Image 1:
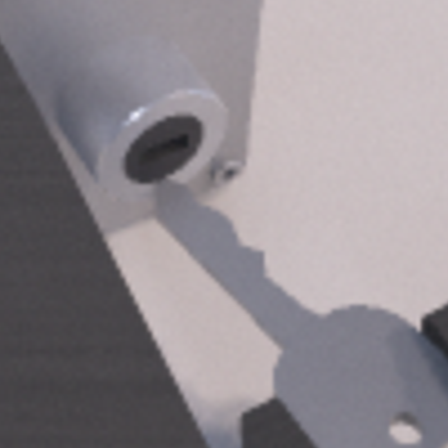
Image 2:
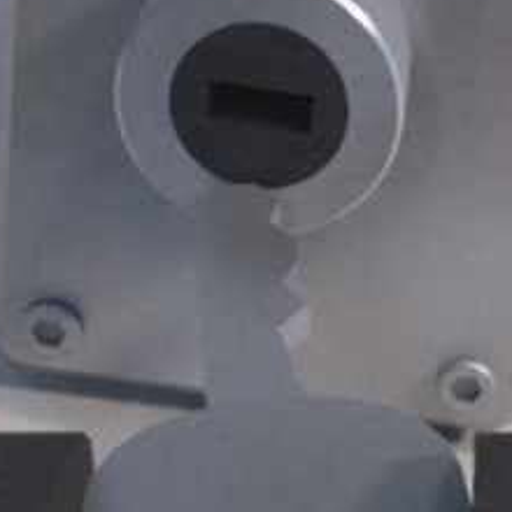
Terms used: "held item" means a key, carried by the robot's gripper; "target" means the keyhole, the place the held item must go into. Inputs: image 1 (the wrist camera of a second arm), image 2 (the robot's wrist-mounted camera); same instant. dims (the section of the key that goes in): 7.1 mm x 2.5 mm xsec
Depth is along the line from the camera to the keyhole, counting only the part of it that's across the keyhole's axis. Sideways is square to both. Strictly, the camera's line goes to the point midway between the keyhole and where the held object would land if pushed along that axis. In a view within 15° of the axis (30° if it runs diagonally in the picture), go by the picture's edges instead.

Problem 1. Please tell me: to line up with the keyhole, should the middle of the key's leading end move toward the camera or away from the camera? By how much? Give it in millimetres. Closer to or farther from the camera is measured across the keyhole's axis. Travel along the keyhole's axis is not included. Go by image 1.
Toward, 6.4 mm
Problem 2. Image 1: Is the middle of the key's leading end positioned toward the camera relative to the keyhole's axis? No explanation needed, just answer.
No
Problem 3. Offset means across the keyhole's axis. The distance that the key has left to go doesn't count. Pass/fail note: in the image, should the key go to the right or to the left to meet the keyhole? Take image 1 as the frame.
To the right
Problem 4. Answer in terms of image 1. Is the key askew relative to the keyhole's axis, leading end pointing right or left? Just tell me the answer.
Left
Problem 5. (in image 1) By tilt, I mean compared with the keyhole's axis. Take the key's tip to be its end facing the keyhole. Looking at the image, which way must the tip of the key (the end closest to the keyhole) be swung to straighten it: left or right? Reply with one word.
right
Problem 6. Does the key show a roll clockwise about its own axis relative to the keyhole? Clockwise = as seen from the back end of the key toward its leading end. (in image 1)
No
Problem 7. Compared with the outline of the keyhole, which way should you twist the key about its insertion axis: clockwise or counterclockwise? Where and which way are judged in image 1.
Twist it clockwise.
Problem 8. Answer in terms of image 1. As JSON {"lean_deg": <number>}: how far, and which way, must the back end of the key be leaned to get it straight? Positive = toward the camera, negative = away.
{"lean_deg": 7}
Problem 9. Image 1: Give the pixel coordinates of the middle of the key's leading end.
[160, 186]
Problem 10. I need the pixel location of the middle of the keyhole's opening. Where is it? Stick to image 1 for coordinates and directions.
[163, 149]
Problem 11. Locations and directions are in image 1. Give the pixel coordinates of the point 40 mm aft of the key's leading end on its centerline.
[366, 395]
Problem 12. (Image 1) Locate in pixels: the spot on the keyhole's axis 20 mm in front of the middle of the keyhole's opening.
[241, 253]
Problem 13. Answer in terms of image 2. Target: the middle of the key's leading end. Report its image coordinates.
[241, 198]
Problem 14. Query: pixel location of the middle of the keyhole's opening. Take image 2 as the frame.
[259, 107]
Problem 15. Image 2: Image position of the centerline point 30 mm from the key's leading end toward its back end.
[268, 431]
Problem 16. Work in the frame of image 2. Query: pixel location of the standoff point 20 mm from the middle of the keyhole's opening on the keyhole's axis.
[222, 219]
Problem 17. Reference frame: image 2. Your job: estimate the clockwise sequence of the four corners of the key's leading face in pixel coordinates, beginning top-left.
[225, 185], [254, 183], [256, 212], [227, 214]
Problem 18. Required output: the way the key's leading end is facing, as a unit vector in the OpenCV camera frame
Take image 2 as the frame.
[-0.22, -0.52, 0.83]
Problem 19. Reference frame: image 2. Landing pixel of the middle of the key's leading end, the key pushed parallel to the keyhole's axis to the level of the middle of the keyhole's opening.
[241, 196]
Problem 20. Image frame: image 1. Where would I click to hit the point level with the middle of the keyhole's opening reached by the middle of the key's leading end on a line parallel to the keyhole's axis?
[158, 184]
